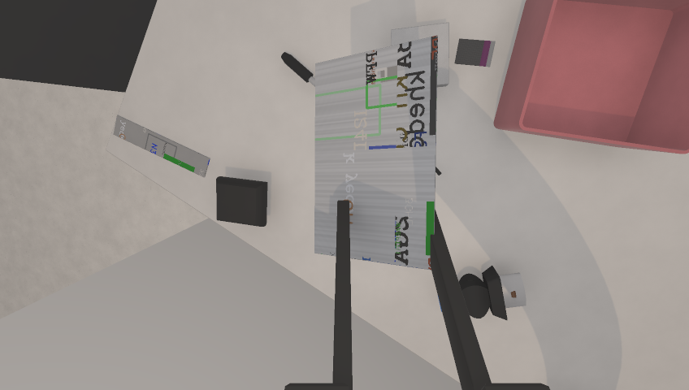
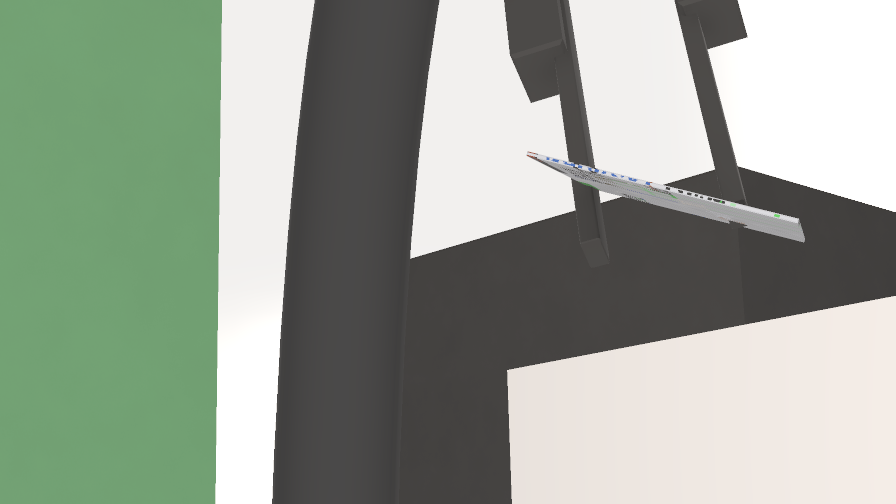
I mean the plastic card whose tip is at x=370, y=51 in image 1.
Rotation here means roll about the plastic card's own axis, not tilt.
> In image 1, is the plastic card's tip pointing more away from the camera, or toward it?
Away
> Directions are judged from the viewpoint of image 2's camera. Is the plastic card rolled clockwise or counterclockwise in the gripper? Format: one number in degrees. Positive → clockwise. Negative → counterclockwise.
30
